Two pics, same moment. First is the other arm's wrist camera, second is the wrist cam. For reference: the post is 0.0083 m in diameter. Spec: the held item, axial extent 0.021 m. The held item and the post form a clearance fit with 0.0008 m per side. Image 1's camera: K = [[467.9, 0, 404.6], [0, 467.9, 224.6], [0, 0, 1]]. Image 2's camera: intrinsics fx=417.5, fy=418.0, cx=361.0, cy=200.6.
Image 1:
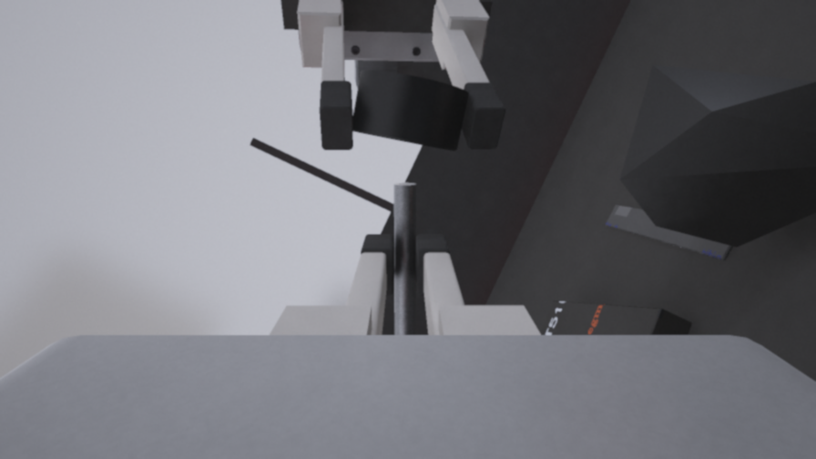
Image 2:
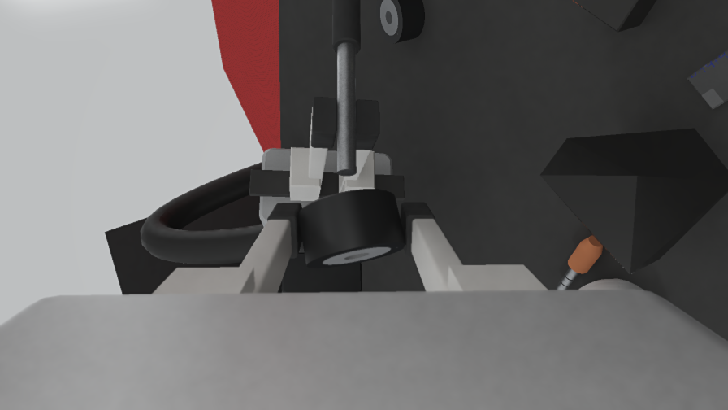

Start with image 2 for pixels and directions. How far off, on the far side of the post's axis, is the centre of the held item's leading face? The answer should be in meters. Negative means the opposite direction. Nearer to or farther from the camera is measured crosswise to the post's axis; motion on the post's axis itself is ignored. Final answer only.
-0.0034
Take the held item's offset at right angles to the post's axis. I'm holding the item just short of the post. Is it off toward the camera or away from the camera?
It's off toward the camera.
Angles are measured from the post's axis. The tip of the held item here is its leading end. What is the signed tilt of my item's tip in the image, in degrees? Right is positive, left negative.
-11°
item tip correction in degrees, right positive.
11
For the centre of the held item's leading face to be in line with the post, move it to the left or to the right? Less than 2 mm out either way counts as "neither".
neither
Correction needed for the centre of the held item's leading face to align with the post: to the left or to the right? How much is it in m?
right, 0.0001 m
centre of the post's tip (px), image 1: [405, 183]
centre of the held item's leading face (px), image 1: [403, 141]
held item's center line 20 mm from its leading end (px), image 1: [414, 86]
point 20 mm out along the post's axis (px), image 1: [405, 129]
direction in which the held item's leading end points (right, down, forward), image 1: [-0.19, 0.97, 0.18]
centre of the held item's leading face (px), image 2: [346, 205]
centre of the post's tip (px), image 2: [346, 172]
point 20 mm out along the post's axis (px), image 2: [346, 218]
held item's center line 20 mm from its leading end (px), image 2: [356, 253]
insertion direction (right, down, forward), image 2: [-0.01, -0.96, 0.29]
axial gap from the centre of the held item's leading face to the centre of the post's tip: 0.0156 m
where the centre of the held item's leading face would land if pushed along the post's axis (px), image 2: [346, 169]
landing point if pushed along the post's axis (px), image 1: [403, 182]
